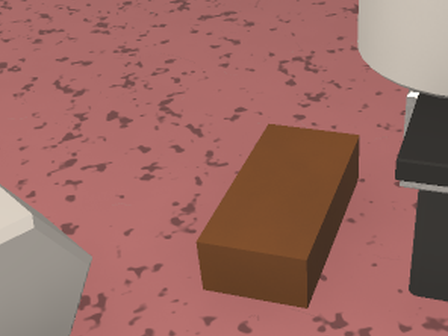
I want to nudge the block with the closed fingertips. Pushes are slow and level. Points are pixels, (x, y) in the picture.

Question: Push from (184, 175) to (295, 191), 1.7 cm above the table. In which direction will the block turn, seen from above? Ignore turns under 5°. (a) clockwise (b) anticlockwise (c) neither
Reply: a
